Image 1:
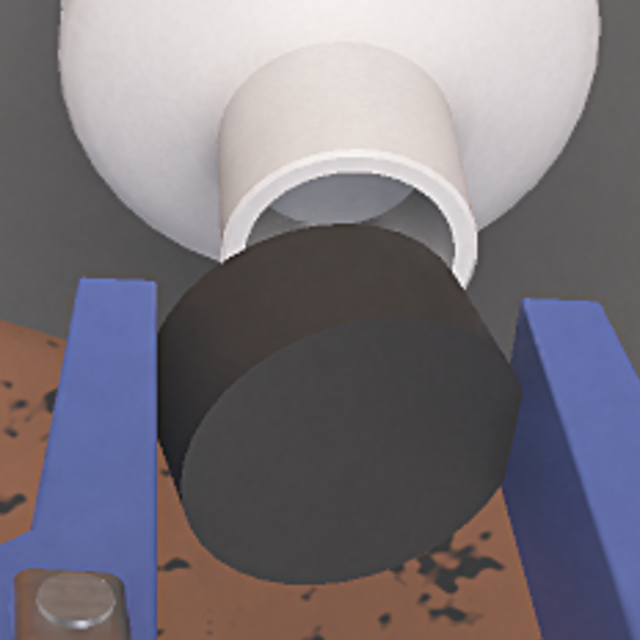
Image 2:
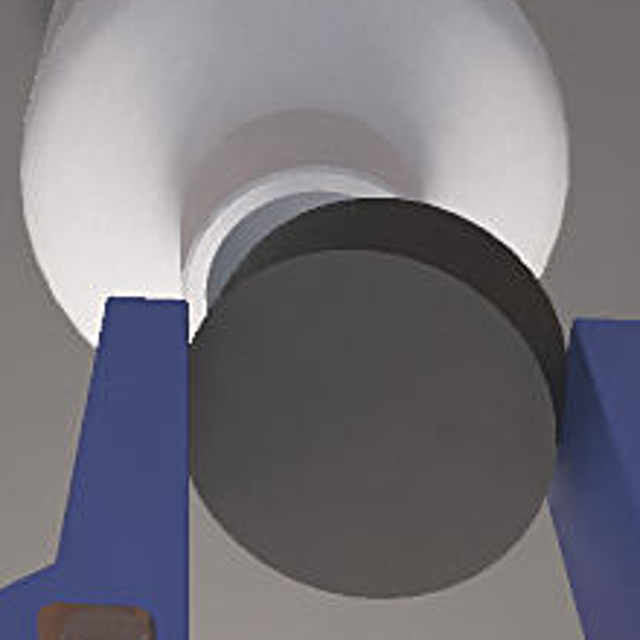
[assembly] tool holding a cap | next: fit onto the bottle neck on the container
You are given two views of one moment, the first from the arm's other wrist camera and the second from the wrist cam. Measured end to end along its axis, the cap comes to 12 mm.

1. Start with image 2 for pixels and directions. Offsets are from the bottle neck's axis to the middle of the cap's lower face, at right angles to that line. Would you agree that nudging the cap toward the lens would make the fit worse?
No
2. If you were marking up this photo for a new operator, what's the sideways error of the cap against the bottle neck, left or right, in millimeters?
Right, 4.4 mm
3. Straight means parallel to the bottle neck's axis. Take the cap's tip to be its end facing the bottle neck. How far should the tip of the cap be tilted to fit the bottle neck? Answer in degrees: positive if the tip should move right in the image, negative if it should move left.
-14°
